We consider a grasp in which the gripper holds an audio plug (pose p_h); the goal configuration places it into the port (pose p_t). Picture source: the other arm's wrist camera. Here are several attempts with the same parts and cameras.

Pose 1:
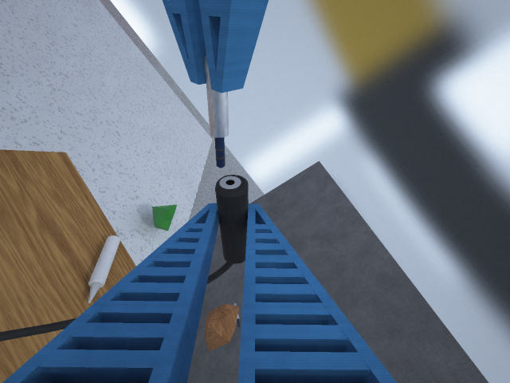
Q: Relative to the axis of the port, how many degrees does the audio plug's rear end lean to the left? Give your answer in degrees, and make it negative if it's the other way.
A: -2
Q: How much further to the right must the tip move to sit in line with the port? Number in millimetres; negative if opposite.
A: 3.3
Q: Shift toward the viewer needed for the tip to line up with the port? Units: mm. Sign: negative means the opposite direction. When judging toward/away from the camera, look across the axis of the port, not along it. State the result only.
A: -2.3
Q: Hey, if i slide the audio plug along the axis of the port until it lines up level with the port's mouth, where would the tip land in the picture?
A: (222, 186)

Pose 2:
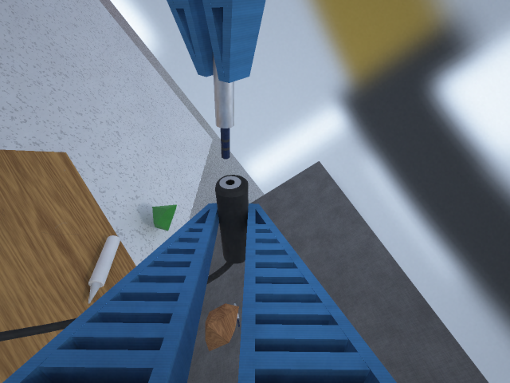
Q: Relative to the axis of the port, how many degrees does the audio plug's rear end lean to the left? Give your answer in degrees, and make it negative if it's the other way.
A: -3
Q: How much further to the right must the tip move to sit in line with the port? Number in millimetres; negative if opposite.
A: 1.1
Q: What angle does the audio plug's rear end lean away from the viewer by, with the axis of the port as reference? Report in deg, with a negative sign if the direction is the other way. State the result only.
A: 0
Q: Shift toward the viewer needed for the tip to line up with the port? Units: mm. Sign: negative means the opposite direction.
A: 0.7
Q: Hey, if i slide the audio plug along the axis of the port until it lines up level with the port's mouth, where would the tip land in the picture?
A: (227, 181)

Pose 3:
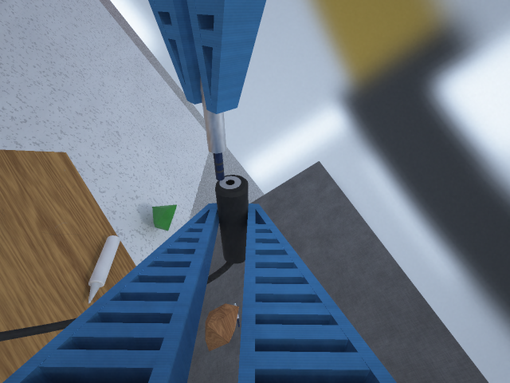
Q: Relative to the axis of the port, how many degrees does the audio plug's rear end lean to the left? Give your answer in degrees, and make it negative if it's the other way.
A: 0
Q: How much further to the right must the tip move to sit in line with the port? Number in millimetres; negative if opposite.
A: 4.0
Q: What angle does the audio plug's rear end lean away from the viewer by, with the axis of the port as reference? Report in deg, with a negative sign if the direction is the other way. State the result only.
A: 0
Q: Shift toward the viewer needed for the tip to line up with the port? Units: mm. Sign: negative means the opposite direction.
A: -3.0
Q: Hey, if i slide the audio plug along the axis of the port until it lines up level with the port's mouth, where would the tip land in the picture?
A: (221, 187)

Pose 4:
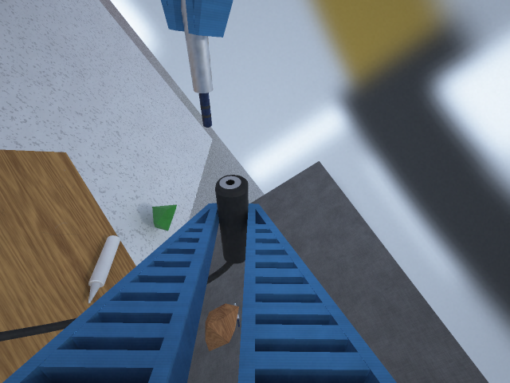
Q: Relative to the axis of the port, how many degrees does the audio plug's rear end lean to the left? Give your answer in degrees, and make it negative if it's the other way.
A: 0
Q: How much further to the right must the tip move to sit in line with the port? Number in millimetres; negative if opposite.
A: 6.9
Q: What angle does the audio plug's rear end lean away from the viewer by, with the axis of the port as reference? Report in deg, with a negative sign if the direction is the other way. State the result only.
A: -5
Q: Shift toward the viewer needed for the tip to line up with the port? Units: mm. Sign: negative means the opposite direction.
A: 6.7
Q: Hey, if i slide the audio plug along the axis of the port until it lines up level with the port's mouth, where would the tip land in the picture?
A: (213, 175)

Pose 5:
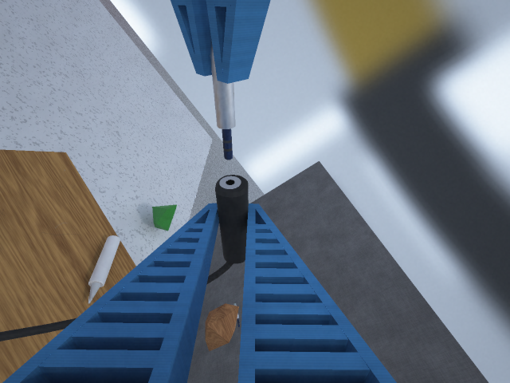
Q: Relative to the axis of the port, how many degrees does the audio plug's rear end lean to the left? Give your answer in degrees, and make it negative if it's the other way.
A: 0
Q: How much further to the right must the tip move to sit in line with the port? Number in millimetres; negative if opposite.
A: 0.0
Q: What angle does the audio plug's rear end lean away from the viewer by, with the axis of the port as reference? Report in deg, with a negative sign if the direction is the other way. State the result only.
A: 0
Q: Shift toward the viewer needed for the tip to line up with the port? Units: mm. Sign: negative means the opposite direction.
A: 0.0
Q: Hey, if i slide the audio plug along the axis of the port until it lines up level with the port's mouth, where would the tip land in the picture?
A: (230, 182)

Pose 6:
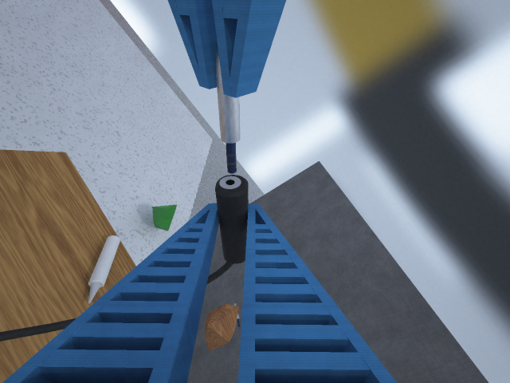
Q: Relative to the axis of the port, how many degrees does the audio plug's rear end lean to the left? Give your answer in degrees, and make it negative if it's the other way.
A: -1
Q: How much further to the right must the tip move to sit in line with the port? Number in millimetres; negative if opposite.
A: -1.0
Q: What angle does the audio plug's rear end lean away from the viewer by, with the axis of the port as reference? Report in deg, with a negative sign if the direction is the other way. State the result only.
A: 0
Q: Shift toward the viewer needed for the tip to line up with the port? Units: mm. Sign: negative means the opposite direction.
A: -6.9
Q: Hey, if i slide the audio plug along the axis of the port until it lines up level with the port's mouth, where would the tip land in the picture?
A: (233, 192)

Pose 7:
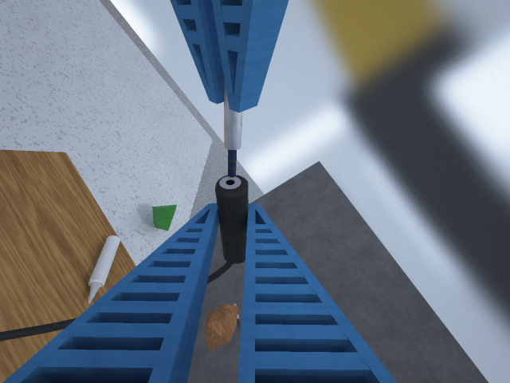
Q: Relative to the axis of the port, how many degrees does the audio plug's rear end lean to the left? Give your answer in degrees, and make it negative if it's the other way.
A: -4
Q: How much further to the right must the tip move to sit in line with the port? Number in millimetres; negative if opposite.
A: -0.8
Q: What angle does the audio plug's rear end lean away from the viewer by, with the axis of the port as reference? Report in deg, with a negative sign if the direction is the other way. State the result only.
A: 2
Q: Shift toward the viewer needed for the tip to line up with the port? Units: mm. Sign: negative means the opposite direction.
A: 0.6
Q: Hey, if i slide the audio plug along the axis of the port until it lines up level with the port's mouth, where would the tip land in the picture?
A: (232, 181)

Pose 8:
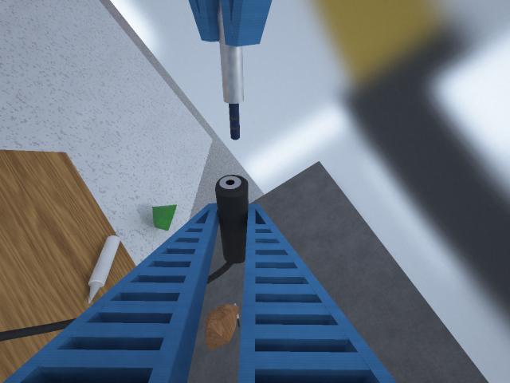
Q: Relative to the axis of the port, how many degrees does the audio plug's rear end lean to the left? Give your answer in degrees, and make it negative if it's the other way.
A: 0
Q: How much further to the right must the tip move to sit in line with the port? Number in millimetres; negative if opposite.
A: -3.1
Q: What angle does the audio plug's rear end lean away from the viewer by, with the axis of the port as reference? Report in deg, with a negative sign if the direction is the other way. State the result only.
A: 0
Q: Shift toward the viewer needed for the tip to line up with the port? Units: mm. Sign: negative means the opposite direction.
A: -1.6
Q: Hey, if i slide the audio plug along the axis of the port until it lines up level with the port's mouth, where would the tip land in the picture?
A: (237, 184)
